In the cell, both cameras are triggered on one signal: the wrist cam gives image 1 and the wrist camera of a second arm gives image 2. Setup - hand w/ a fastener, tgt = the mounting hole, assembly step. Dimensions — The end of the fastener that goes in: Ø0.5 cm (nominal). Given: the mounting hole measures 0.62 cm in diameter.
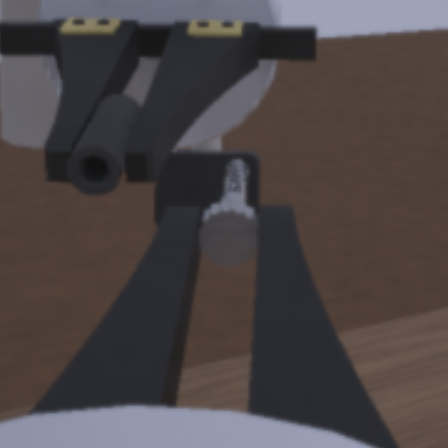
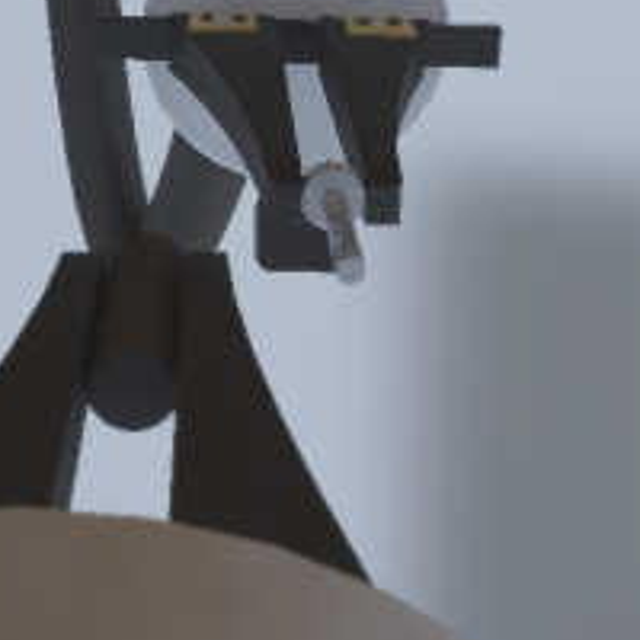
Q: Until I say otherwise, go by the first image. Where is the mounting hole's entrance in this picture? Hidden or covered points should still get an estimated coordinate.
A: [93, 171]
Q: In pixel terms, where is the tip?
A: [237, 169]
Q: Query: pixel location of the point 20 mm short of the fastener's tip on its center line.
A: [233, 204]
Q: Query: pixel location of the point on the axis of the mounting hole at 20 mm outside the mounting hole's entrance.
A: [76, 206]
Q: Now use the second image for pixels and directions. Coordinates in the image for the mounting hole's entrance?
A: [147, 266]
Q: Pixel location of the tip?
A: [350, 271]
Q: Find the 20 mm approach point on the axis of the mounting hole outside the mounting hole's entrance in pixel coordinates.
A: [153, 219]
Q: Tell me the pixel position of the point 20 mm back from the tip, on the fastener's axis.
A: [339, 224]
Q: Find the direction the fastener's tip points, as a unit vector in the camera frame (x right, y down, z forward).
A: [0.00, 0.28, -0.96]
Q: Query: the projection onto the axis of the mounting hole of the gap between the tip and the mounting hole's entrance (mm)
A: 0.2
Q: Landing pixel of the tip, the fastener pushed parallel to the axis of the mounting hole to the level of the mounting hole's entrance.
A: [350, 271]
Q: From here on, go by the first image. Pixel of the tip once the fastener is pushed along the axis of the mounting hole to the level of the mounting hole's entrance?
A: [237, 169]
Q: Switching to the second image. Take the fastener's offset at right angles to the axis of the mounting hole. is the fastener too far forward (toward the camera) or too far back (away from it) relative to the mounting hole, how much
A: too far back, 2.7 mm
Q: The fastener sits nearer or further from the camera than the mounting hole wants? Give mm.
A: Further, 2.7 mm.
